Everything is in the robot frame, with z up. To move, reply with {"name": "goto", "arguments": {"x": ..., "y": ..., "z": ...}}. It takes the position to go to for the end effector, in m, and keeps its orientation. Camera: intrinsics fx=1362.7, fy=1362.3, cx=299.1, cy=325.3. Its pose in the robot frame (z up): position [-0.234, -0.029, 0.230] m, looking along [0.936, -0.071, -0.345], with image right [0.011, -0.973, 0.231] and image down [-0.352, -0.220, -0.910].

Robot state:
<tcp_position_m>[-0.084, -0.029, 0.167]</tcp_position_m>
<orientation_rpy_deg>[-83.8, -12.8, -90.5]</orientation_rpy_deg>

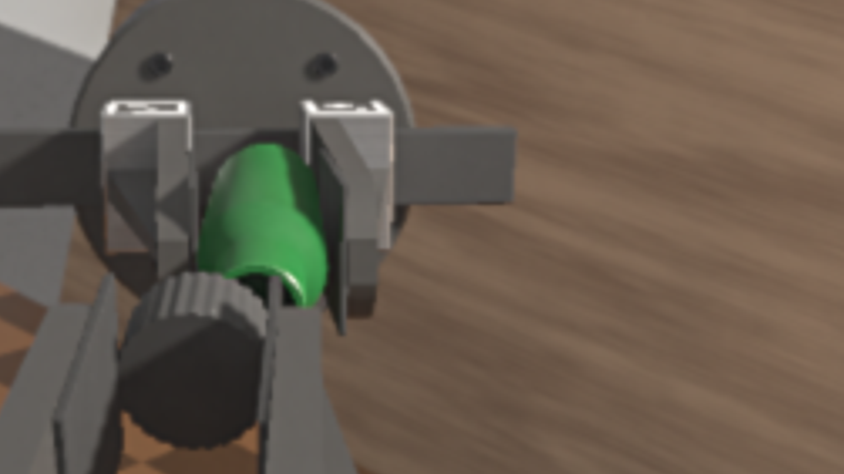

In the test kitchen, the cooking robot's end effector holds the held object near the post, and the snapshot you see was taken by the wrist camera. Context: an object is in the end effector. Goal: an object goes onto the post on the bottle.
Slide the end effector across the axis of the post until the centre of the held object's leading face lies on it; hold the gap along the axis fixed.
{"name": "goto", "arguments": {"x": -0.084, "y": -0.035, "z": 0.168}}
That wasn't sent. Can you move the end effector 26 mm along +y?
{"name": "goto", "arguments": {"x": -0.084, "y": -0.003, "z": 0.167}}
